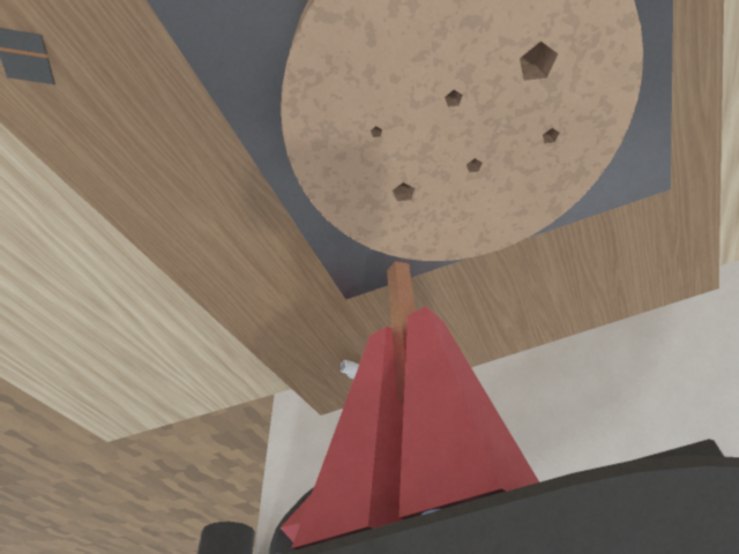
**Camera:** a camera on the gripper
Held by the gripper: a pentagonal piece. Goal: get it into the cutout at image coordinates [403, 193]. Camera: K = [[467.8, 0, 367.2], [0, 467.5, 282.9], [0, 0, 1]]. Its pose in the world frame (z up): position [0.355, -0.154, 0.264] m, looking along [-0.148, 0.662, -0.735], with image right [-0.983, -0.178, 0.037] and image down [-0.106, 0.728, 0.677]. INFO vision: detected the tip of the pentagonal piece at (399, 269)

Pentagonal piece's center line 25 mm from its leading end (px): (405, 327)
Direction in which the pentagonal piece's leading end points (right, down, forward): [-0.02, -0.68, 0.73]
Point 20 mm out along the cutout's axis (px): (409, 228)
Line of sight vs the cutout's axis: 32.4°
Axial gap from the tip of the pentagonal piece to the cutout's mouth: 22.8 mm
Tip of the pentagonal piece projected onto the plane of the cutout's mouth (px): (393, 228)
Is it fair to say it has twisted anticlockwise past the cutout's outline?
Yes
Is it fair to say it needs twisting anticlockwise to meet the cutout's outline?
No
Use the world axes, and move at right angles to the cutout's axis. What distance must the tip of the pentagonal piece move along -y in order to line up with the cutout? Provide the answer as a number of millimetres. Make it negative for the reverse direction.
14.7
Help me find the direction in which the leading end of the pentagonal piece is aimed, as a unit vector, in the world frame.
[-0.01, 0.00, -1.00]
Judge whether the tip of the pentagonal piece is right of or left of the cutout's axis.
Left
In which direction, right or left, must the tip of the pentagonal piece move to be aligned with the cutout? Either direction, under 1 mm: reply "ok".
Right
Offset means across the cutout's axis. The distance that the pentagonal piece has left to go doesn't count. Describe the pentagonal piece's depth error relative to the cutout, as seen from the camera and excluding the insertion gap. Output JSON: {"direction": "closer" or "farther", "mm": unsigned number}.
{"direction": "farther", "mm": 13.7}
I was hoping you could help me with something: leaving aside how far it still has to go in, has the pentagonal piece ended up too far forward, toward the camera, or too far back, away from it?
back
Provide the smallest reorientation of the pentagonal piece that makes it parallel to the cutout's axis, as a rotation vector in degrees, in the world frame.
[0, -1, 0]
